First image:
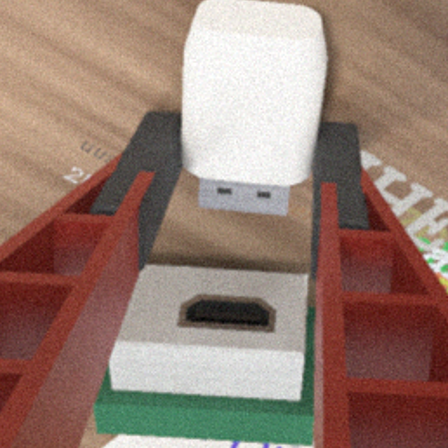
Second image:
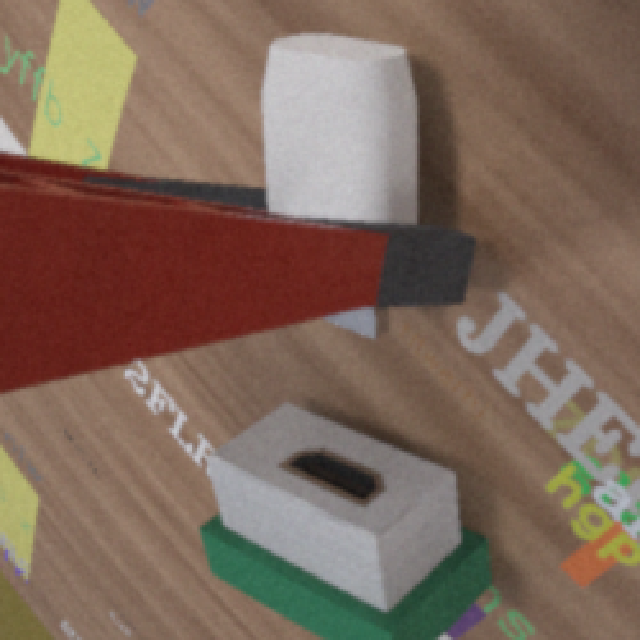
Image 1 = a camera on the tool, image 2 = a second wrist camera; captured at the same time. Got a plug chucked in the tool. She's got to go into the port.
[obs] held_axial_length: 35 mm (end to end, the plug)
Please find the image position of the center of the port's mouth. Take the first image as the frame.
(228, 312)
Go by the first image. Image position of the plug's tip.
(243, 202)
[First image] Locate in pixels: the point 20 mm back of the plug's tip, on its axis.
(251, 105)
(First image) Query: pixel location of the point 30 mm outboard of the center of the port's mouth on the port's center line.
(229, 191)
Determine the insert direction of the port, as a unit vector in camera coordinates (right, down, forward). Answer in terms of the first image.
[-0.07, 0.77, 0.63]
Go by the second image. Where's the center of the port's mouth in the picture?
(335, 473)
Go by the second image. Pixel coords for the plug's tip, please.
(345, 318)
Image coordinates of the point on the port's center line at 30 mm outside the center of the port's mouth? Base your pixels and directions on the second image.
(307, 281)
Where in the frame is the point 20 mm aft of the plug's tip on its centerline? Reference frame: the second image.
(339, 171)
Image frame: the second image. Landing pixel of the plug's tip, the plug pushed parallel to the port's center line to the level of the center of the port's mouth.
(364, 463)
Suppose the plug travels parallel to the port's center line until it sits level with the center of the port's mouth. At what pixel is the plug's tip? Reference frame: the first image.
(241, 294)
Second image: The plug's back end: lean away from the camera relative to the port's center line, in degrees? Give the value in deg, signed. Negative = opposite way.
0
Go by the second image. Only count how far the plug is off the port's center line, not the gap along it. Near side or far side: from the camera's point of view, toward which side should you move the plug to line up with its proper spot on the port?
Near side
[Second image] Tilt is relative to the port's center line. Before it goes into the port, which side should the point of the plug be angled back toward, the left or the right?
It should be angled back toward the right.
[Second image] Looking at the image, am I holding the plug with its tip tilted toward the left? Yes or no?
Yes
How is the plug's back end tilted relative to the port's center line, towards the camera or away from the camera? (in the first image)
Away
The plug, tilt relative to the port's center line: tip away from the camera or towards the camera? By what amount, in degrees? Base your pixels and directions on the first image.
2° towards
